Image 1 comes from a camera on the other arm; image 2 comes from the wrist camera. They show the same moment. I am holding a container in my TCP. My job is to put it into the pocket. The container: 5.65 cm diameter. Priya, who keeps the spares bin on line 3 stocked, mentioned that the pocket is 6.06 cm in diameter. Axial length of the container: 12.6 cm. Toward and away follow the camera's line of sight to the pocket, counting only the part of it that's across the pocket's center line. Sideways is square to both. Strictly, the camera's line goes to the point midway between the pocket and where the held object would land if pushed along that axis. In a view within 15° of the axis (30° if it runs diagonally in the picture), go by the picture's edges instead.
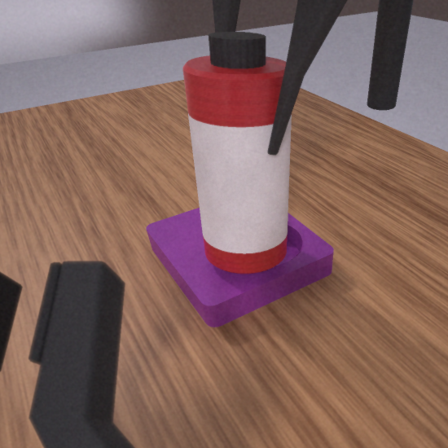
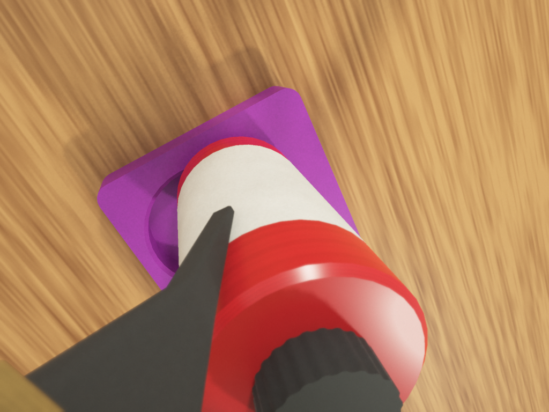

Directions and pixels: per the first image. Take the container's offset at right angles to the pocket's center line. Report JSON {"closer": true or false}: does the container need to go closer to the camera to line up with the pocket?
{"closer": false}
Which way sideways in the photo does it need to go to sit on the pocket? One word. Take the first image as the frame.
right
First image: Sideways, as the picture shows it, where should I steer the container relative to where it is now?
Further right
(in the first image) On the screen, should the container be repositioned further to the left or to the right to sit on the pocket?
It should be repositioned further to the right.
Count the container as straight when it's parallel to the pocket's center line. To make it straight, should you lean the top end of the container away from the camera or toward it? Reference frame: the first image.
toward
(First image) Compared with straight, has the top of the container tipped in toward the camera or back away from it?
It has tipped 3 degrees back away from the camera.
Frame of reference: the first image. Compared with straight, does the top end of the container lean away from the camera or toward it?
away
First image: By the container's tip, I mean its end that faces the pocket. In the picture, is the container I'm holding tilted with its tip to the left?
Yes
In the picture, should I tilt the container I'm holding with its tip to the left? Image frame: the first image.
No
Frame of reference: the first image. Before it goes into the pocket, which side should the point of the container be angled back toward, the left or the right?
It should be angled back toward the right.
